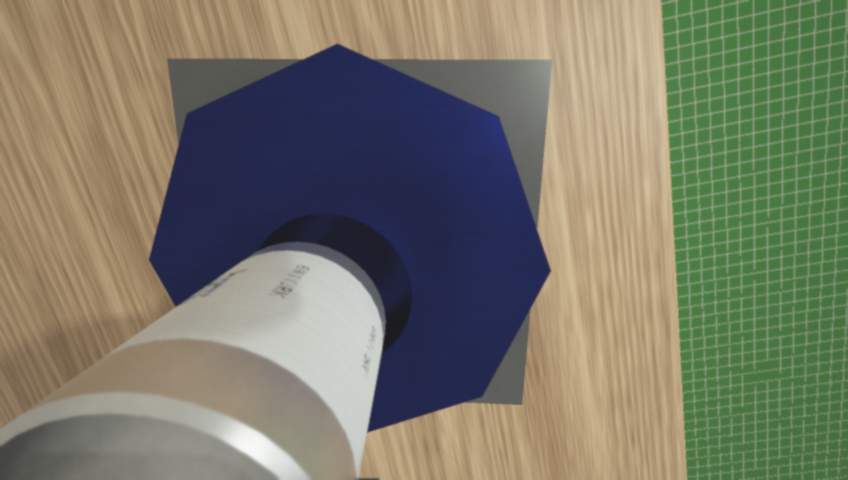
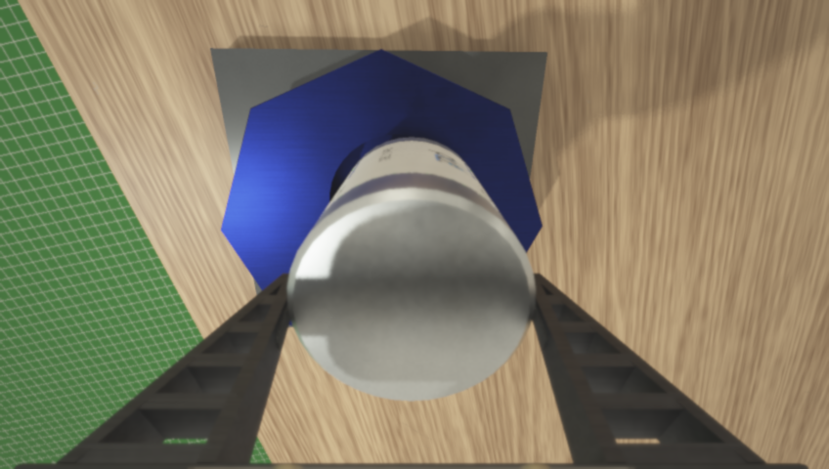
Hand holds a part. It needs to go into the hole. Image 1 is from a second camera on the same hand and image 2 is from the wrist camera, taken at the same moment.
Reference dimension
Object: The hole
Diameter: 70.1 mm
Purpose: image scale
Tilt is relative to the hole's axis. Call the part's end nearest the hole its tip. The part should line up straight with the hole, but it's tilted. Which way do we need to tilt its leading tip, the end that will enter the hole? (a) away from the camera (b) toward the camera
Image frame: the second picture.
b

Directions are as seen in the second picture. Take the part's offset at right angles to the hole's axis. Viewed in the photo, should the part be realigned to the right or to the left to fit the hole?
Left

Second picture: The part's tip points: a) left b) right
b

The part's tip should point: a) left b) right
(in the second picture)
a

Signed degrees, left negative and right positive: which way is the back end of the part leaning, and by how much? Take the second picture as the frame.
-3°

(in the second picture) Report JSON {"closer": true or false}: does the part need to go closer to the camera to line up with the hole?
{"closer": false}
